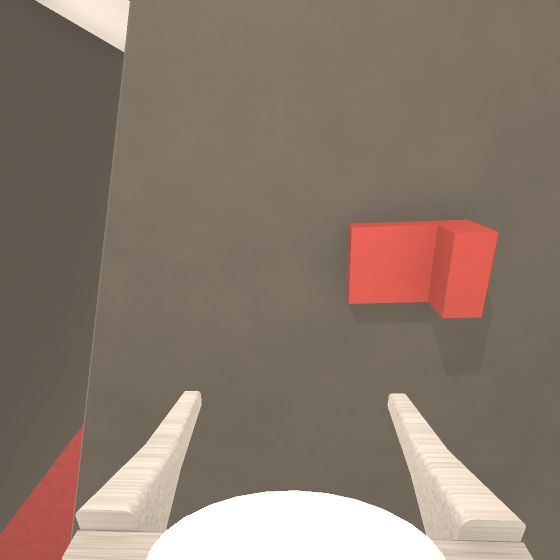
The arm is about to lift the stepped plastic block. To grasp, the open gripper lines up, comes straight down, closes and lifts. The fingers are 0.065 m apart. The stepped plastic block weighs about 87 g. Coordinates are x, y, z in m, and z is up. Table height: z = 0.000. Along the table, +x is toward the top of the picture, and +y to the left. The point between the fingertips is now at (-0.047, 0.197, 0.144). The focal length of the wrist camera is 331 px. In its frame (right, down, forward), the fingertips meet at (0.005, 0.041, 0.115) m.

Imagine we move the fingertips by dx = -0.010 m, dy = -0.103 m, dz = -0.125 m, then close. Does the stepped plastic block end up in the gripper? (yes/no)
yes
